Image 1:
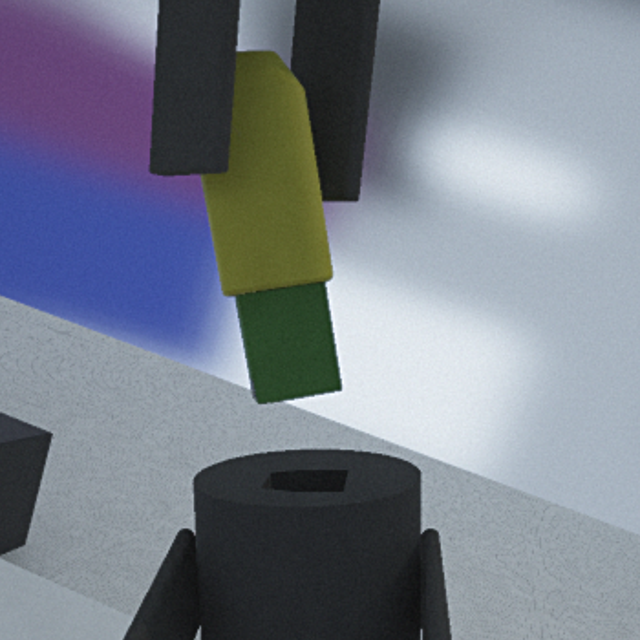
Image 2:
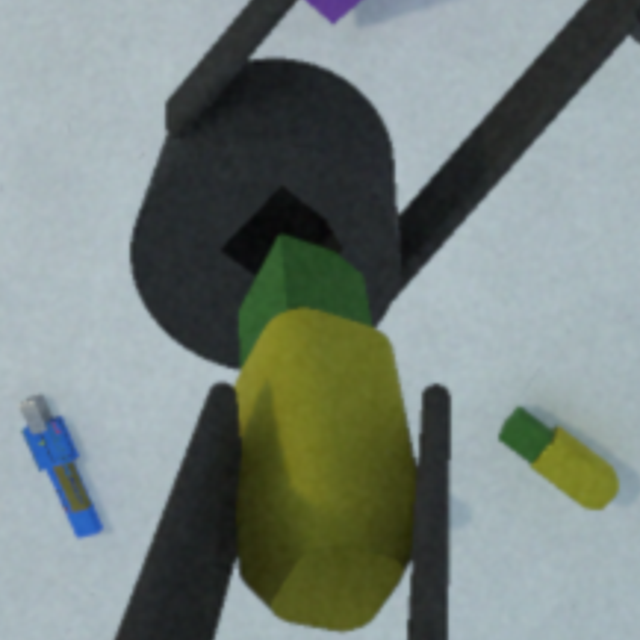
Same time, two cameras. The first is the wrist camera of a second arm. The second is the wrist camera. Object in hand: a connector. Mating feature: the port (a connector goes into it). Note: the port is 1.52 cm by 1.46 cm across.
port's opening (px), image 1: (306, 480)
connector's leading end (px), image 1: (295, 394)
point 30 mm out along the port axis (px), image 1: (302, 313)
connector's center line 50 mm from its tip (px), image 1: (243, 88)
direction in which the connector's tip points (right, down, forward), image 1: [0.15, 0.98, 0.16]
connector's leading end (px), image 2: (304, 286)
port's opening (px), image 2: (286, 245)
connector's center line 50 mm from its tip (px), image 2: (334, 564)
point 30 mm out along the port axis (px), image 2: (274, 355)
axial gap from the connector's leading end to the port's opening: 16.2 mm
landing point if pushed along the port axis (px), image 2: (308, 232)
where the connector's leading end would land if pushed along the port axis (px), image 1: (297, 486)
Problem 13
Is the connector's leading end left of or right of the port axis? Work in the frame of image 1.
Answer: left
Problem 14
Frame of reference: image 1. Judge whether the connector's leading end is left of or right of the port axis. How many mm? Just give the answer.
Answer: left, 1.5 mm
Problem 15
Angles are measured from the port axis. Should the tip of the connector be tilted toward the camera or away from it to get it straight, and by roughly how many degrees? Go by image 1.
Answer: Away from the camera, 2°
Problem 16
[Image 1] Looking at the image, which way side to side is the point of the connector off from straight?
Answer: Right
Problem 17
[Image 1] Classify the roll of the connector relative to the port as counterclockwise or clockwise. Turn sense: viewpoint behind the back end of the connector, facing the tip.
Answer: counterclockwise
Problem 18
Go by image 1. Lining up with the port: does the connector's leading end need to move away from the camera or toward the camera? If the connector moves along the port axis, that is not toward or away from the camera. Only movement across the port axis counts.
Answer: away
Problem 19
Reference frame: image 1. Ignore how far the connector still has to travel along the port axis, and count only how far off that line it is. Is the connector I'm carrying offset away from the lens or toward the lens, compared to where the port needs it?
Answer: It's offset toward the lens.
